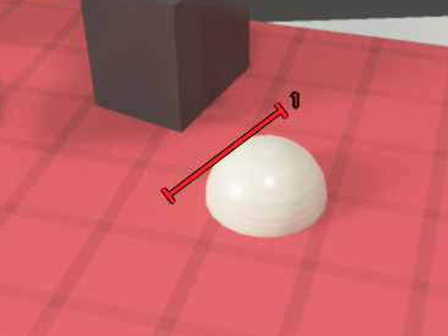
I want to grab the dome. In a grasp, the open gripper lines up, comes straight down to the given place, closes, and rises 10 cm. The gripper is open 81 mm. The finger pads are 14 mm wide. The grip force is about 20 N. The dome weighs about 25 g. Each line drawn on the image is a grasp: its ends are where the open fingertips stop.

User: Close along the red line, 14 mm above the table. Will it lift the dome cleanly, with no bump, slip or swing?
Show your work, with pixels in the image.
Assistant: Open fingertips: (168, 195) and (281, 110)
Way in: clear.
The fingers overlap it by 8 mm from their tips.
They meet a corner or a slope.
That's too steep for friction to hold.
Answer: No.
